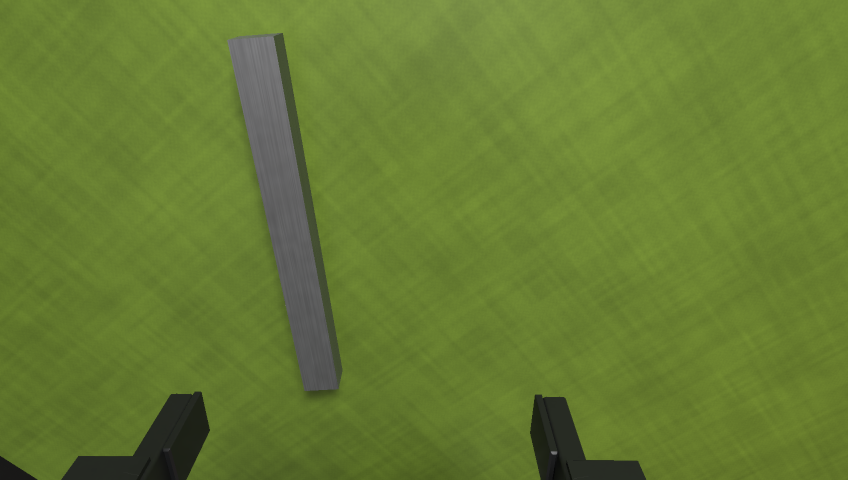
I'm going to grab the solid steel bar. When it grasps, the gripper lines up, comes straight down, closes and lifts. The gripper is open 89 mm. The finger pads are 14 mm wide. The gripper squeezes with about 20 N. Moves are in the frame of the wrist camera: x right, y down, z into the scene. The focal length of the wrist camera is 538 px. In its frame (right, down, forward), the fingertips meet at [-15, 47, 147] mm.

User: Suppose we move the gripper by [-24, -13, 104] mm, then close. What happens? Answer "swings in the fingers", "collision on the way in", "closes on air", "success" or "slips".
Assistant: closes on air

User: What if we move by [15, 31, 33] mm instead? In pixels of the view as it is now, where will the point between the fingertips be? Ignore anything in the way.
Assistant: [423, 474]

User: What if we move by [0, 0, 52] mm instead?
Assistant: [383, 366]

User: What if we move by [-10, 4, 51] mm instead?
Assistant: [355, 378]

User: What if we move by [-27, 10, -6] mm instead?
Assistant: [262, 457]

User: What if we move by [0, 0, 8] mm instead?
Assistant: [372, 402]

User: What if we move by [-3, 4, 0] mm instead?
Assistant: [358, 427]

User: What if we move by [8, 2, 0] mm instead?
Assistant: [398, 417]
